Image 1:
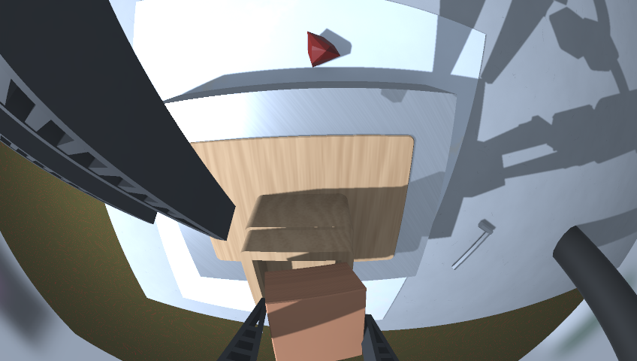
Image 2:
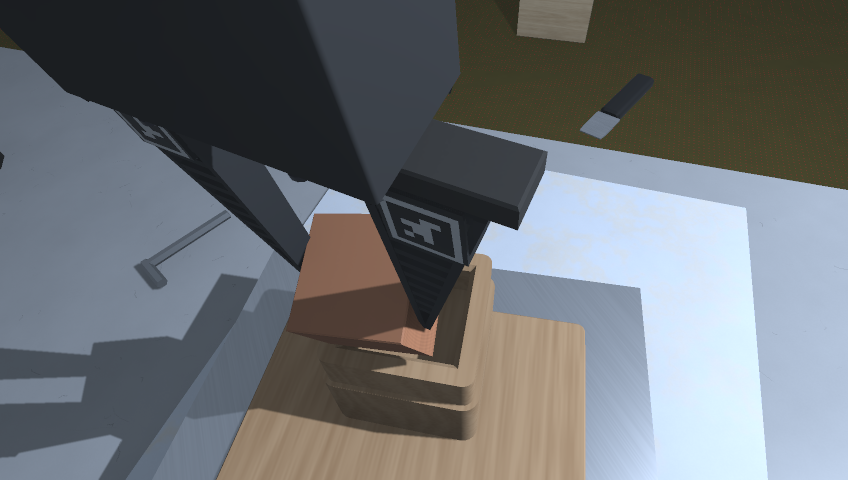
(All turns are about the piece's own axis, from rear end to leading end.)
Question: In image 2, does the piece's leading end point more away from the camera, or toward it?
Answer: away
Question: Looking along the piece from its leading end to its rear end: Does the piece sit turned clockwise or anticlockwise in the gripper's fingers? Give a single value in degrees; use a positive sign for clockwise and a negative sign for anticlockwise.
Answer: 17
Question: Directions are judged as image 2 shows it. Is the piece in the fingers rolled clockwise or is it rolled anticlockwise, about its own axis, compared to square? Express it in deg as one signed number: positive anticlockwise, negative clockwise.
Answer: 17
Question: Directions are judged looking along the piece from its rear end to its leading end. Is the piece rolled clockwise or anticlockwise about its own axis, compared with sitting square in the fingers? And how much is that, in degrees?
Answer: anticlockwise, 17 degrees
